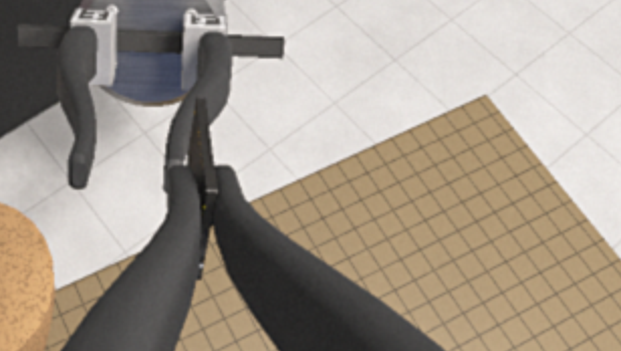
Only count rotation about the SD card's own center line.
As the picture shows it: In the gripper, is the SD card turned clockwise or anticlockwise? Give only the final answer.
Clockwise

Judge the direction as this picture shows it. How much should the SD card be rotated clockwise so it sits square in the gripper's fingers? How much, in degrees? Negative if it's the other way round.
-5

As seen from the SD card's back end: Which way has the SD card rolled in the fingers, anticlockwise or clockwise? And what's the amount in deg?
5° clockwise
